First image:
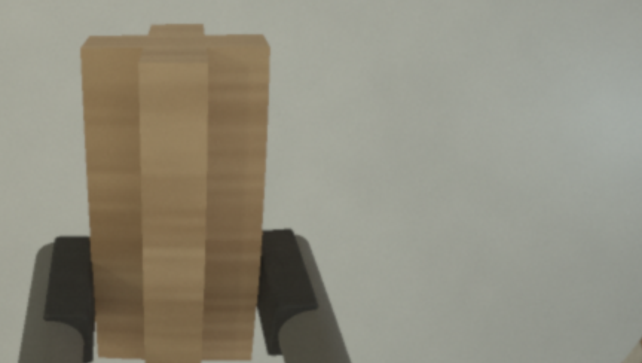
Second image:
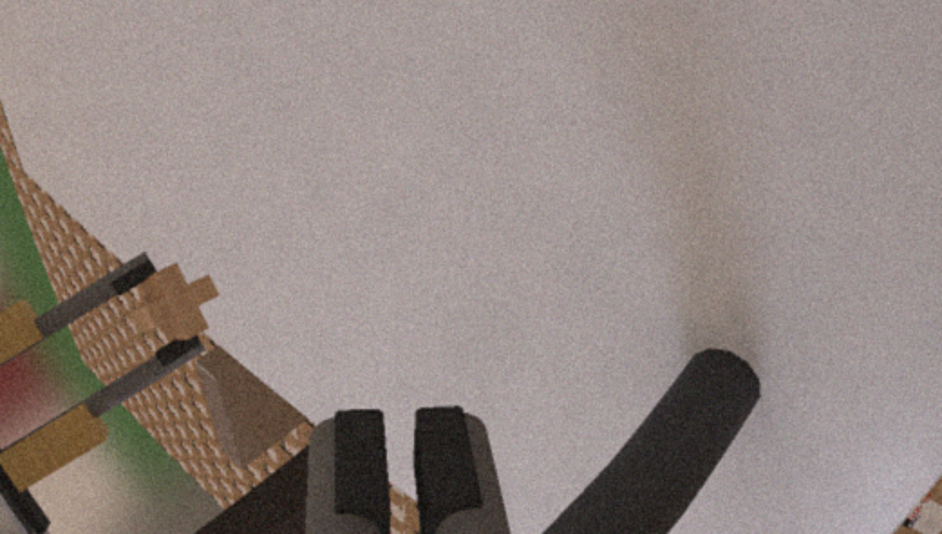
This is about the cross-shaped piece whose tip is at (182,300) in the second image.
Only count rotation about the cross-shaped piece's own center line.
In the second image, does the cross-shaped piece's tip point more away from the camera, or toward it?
Toward
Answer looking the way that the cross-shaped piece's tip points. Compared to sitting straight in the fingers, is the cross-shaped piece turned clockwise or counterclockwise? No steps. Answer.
Counterclockwise
